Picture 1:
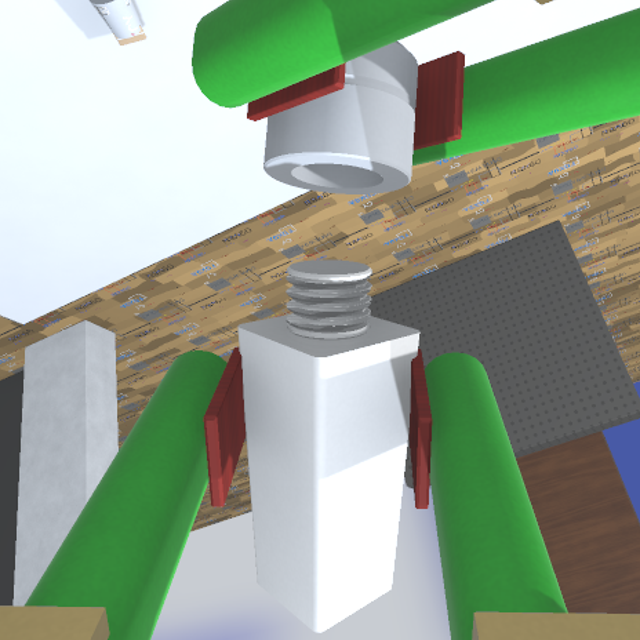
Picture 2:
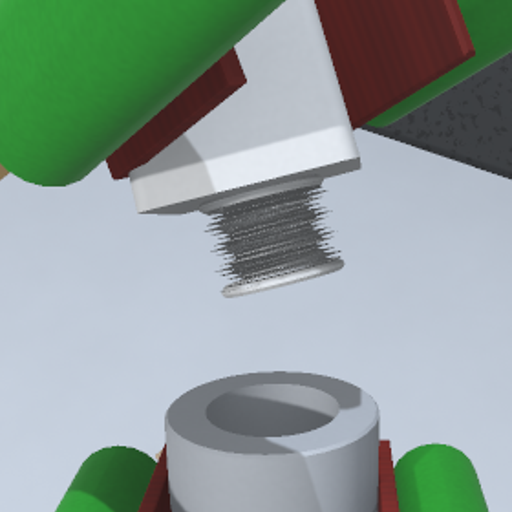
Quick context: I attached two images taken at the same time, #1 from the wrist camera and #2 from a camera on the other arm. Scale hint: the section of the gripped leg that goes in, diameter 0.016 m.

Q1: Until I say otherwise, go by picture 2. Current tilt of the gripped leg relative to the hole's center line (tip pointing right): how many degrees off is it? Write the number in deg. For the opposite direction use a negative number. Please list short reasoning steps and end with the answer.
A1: Tip at (284, 282)
20 mm back along its center line: (241, 119)
If it were straight, that would be at (280, 114)
The difference has a component of 39.6 px left
At about 8.62 px/mm, that's 39.6 / 8.62 = 4.6 mm
Its back end leans asin(4.6 / 20) = 13° that way, so its tip points right
Final answer: +13
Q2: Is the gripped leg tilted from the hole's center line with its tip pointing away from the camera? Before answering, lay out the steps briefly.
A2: If it were straight, the gripped leg would be seen about 75° from end-on
It's seen about 87° from end-on
Its back end leans 87 - 75 = 12° away from the camera, so its tip points towards the camera
Final answer: No
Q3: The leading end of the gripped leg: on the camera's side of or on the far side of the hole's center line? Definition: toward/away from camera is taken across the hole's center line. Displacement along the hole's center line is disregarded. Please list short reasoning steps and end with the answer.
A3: Picture 2: tip at (284, 282), hole at (273, 408)
Picture 1: tip at (329, 266), hole at (337, 176)
Let g be the gap along the axis, d the offset away from picture 2's camera, and s the offset to the right in picture 2
s ≈ 1.9 mm
In picture 2 it looks 15.2 mm out along the axis: 0.92 g + 0.4 d = 15.2
In picture 1 it looks -0.2 mm across the axis (right is positive): -0.6 d - 0.8 s = -0.2
Solving: g = 17.5 mm, d = -2.2 mm
Final answer: Camera's side
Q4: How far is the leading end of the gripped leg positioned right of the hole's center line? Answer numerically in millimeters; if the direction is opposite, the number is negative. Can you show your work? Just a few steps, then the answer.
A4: Tip at (284, 282), hole at (273, 408)
Gap along the axis ≈ 17.6 mm
Pushed straight in, it lands at (287, 414)
Its miss has a component of 14.4 px right
Scale that way ≈ 7.74 px/mm
Offset = 14.4 / 7.74 = 1.9 mm
Final answer: +1.9
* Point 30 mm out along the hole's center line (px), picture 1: (325, 335)
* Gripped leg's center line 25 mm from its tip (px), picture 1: (327, 396)
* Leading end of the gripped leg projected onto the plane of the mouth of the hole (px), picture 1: (336, 172)
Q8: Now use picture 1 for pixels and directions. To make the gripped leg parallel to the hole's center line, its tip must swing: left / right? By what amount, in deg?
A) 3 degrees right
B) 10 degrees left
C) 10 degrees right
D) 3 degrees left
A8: A
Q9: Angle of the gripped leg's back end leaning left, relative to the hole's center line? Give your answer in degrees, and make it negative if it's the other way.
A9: -3
